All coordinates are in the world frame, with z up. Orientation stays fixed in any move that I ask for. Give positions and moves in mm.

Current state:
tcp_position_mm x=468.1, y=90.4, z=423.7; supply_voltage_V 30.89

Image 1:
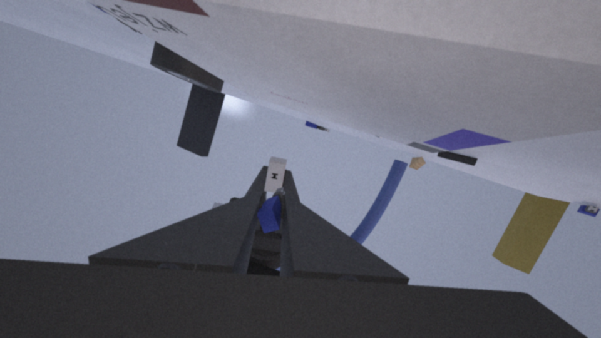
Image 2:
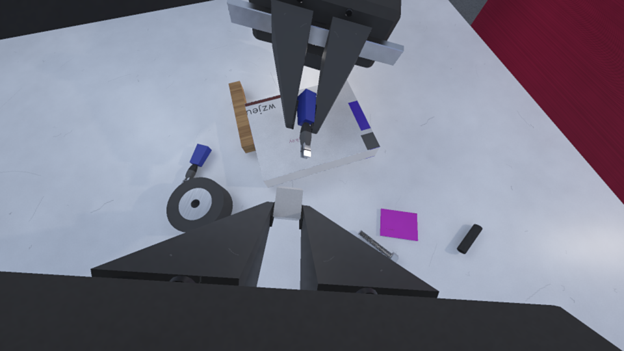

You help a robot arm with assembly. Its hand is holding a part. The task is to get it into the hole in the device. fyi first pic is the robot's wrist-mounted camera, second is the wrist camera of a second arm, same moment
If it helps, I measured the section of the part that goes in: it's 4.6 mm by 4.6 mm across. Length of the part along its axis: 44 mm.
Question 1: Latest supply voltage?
30.89 V
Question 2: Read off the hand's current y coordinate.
90.4
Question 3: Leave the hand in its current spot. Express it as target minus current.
x=0.0, y=0.0, z=0.0
